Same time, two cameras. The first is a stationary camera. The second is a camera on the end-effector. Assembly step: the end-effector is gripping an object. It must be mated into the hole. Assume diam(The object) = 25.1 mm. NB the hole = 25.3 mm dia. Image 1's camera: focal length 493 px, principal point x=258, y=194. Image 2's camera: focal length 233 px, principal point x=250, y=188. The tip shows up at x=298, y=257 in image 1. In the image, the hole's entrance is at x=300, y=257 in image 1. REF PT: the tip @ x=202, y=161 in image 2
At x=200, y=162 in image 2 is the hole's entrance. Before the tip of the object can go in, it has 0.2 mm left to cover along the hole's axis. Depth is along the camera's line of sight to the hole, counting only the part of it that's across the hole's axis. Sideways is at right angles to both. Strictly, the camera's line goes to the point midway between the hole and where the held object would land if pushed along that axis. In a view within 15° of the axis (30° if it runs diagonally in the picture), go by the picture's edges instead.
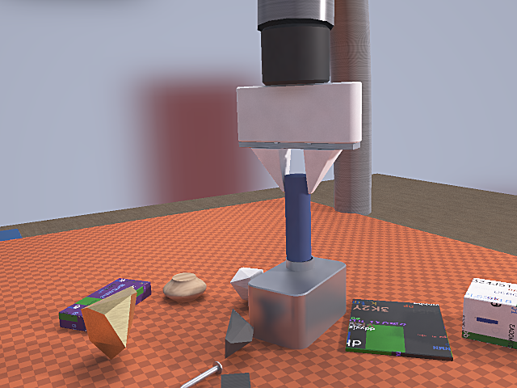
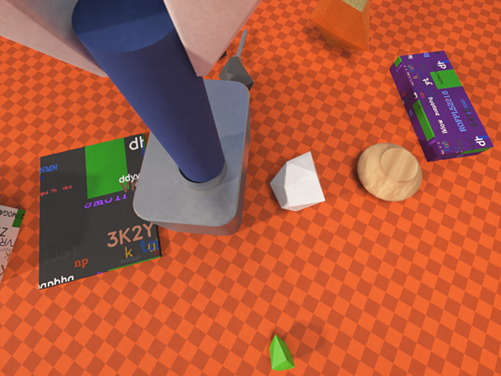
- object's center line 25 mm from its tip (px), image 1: x=298, y=233
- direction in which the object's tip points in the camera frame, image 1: [0.03, 0.98, 0.19]
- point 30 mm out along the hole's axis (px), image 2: x=185, y=134
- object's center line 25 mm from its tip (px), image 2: x=191, y=139
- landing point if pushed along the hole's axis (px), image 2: x=202, y=161
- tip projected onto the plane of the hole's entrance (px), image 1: x=298, y=257

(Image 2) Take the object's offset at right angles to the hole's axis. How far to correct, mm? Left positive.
1.4 mm
